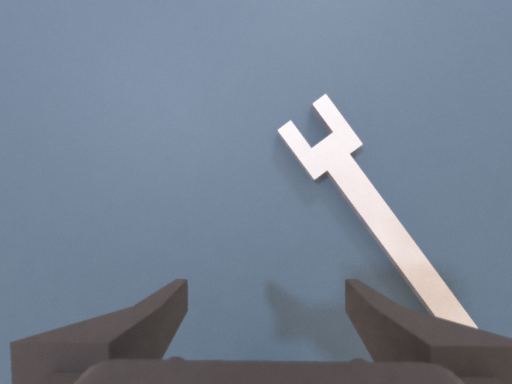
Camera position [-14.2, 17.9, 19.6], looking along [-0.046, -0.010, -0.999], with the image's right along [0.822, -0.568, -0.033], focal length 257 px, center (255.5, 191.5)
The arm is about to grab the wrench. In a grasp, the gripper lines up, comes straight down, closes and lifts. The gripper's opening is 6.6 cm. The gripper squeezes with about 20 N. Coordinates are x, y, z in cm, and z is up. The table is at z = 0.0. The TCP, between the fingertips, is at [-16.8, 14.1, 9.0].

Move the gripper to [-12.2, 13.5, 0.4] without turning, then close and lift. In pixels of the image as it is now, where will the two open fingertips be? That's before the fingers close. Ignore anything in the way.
[276, 217] and [365, 216]

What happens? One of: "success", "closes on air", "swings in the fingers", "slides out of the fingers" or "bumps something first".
bumps something first

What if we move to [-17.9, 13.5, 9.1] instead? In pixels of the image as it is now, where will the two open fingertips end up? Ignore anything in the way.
[174, 321] and [332, 322]
